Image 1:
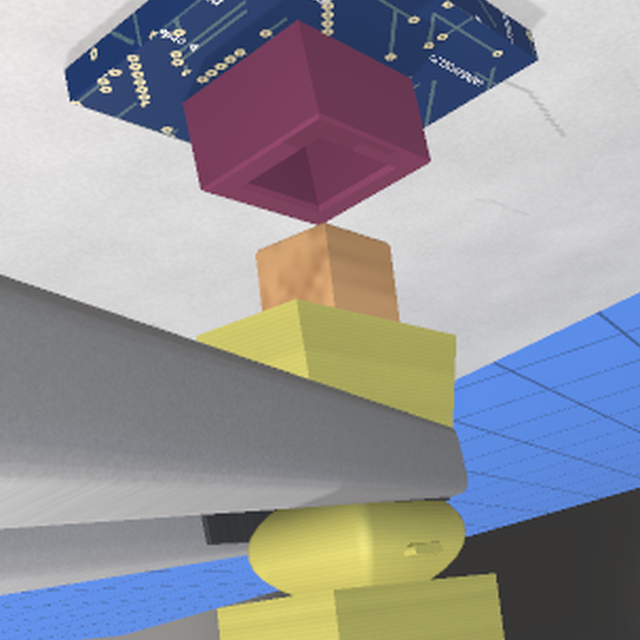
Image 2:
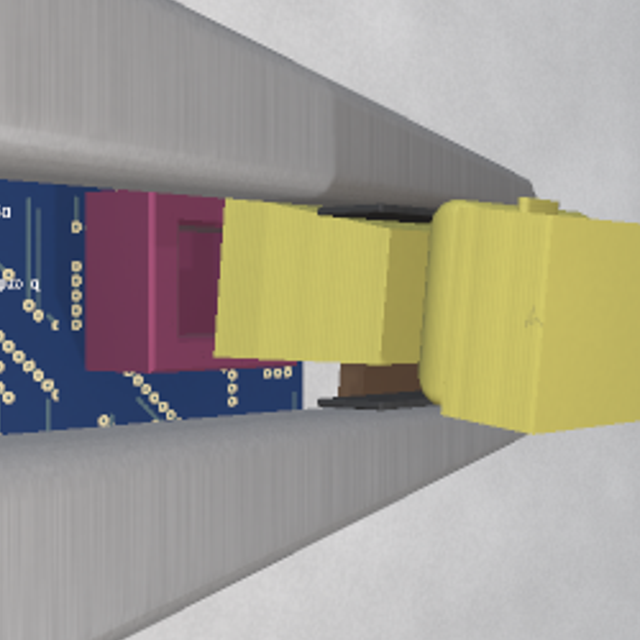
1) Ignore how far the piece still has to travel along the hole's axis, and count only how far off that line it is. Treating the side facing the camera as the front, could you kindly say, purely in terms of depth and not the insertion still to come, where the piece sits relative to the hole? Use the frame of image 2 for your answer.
In front of it
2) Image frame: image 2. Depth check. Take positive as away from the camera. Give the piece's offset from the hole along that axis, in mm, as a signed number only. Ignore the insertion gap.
-3.8
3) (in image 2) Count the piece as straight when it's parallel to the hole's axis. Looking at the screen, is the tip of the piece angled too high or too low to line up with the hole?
Too high
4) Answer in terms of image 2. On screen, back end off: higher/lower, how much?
Lower, 6°
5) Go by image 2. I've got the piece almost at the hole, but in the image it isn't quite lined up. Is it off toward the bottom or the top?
top
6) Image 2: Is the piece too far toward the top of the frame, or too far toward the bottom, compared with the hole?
Too far toward the top
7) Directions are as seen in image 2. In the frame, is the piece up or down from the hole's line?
It's up from the line in the frame.
